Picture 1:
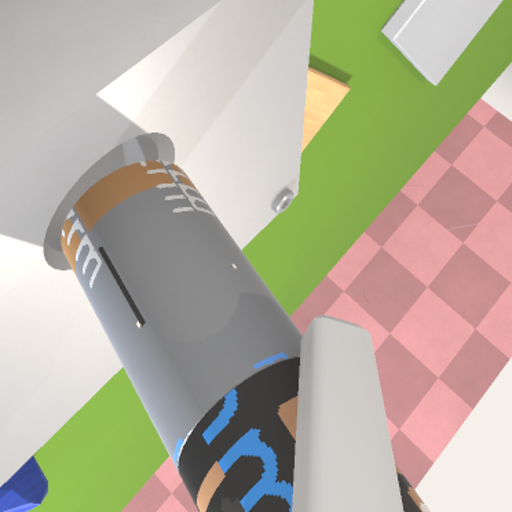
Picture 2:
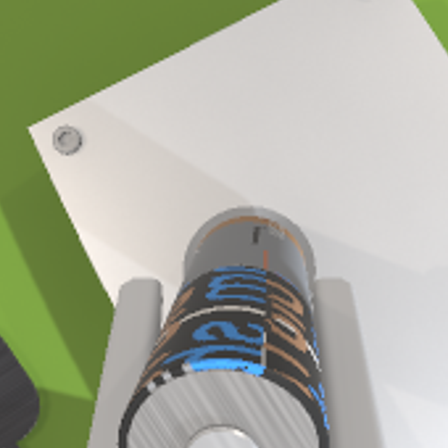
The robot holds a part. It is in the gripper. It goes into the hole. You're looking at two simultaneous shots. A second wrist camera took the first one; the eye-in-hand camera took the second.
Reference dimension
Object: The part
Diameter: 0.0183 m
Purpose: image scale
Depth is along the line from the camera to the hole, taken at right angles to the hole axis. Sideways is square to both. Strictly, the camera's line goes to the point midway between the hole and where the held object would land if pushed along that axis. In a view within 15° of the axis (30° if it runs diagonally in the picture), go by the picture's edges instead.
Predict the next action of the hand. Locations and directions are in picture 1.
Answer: Tilt the part's rear end 11° toward the top of the picture and 14° to the far side, pivoting on its leading end. Then slide it straight in.
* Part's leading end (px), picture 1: [127, 213]
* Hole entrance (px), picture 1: [113, 201]
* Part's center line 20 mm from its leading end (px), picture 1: [199, 329]
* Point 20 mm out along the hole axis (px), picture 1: [219, 301]
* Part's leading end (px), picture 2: [249, 269]
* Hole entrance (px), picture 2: [249, 270]
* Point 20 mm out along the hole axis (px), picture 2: [249, 263]
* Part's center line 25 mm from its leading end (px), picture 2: [242, 315]
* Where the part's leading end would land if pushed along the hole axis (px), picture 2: [249, 269]
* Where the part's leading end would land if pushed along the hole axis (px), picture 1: [113, 201]

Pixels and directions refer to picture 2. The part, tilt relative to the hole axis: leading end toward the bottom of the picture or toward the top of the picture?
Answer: Up
